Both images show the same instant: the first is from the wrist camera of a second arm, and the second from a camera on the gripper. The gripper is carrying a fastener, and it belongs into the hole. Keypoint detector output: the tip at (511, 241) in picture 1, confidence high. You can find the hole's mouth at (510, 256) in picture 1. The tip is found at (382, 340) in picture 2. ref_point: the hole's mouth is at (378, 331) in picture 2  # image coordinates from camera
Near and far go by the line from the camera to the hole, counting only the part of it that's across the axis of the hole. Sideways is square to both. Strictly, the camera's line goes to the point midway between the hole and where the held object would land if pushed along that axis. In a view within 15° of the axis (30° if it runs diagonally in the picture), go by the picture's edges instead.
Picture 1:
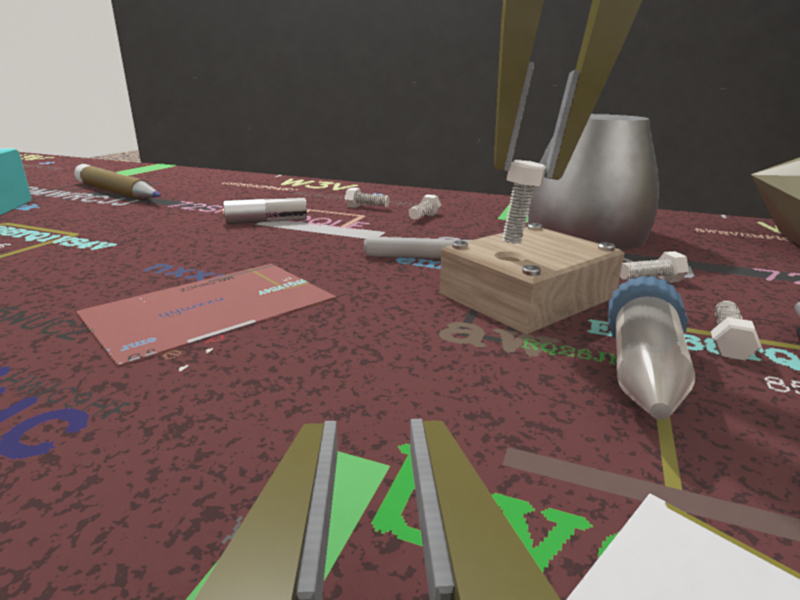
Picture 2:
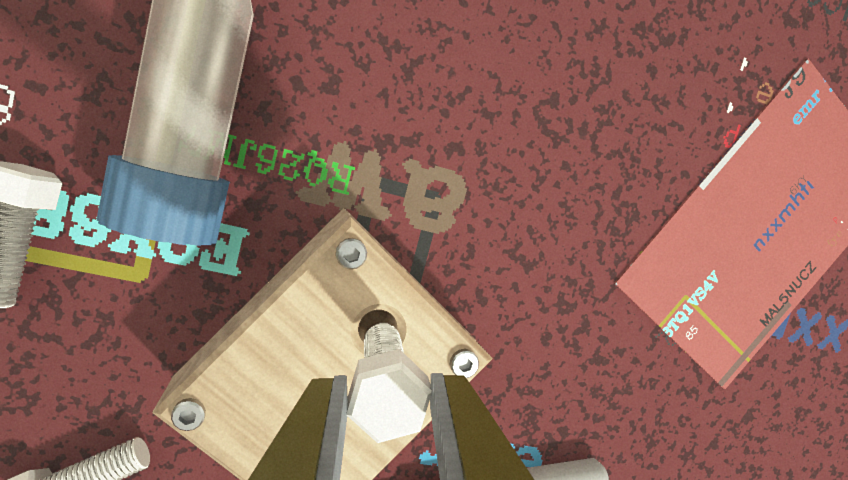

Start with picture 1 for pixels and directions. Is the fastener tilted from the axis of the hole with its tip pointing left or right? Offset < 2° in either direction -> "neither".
left
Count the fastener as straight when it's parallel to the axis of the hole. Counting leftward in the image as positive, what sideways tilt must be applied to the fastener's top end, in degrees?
6°
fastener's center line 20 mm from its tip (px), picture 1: (522, 191)
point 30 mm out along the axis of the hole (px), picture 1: (518, 180)
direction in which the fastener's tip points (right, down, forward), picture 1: [-0.12, 0.91, 0.40]
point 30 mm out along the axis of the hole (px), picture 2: (402, 385)
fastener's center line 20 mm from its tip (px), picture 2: (386, 378)
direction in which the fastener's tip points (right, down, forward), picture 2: [-0.10, -0.18, 0.98]
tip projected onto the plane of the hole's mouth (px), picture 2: (378, 331)
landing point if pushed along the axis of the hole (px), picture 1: (510, 256)
